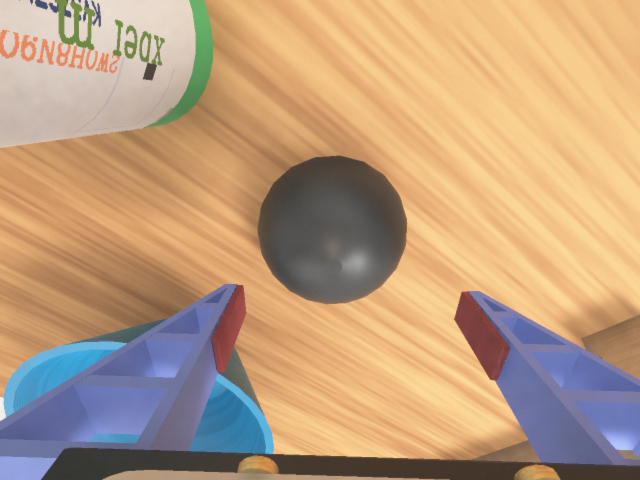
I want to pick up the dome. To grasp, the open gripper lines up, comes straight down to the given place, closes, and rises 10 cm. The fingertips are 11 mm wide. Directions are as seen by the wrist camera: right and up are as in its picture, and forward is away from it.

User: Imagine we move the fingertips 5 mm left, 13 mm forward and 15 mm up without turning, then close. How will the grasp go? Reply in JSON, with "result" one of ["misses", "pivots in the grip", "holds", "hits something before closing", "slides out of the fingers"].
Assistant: {"result": "slides out of the fingers"}

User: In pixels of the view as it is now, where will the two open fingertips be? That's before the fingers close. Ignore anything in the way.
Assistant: (239, 250) and (426, 255)

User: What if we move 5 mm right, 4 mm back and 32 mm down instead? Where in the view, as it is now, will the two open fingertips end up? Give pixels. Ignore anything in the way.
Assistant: (257, 407) and (479, 414)

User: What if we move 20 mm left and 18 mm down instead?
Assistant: (183, 356) and (394, 362)

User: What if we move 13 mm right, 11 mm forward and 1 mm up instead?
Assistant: (290, 288) and (479, 294)

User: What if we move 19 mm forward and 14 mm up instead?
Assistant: (257, 252) and (434, 257)

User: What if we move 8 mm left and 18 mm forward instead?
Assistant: (236, 289) and (413, 294)

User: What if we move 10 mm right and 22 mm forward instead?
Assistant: (283, 287) and (454, 292)
